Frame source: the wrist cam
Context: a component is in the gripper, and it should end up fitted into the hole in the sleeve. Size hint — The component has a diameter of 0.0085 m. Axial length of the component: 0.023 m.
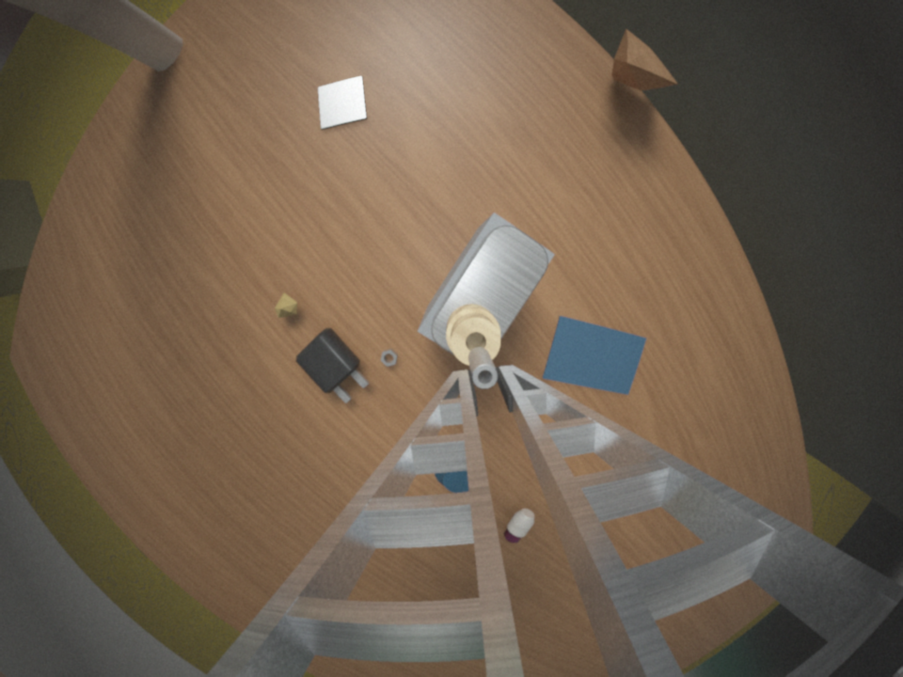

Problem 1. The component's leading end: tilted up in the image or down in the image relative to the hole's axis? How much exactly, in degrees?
0 degrees
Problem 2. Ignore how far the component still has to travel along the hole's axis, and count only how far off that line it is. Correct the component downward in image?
No
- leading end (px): [479, 357]
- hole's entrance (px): [475, 342]
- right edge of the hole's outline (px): [486, 342]
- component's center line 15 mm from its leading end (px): [482, 369]
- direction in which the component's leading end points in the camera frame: [-0.03, -0.22, 0.97]
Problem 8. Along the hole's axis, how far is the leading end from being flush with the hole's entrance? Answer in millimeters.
Unclear when looking along the axis: about 5 to 21 mm. A side view would settle it.
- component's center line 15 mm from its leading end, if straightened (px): [482, 369]
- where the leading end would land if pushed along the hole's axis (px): [476, 350]
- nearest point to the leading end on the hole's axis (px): [478, 349]
